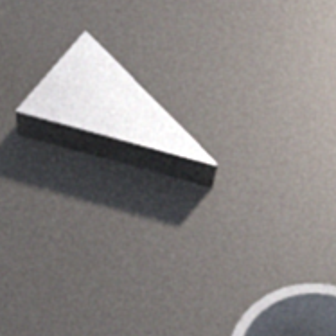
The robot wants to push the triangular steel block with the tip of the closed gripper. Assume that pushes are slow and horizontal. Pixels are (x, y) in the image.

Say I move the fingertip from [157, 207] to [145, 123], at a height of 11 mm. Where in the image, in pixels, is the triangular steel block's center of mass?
[104, 113]

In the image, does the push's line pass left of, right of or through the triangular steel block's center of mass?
Right of it

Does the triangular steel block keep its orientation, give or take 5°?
No
